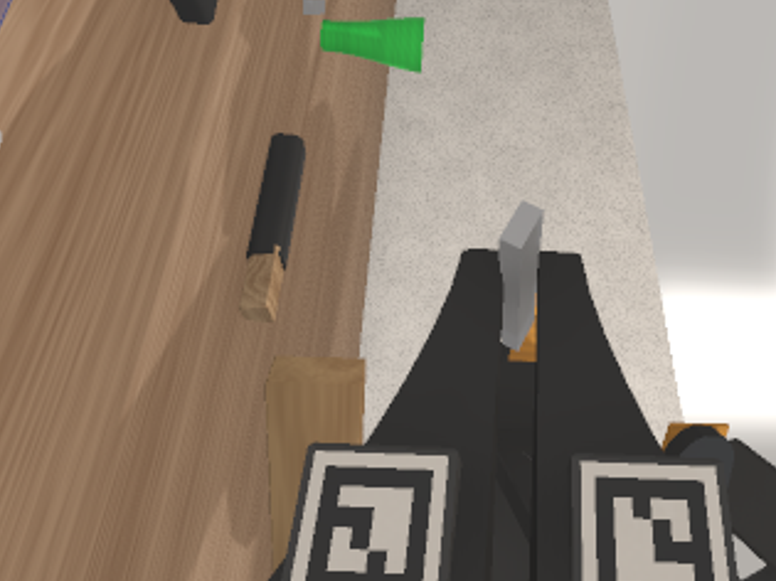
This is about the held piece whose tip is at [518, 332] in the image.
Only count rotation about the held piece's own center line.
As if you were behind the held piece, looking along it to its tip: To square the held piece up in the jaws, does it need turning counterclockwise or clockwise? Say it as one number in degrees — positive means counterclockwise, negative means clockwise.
+25.5

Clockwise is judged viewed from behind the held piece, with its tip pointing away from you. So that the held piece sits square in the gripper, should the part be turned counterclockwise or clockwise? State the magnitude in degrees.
25.5° counterclockwise
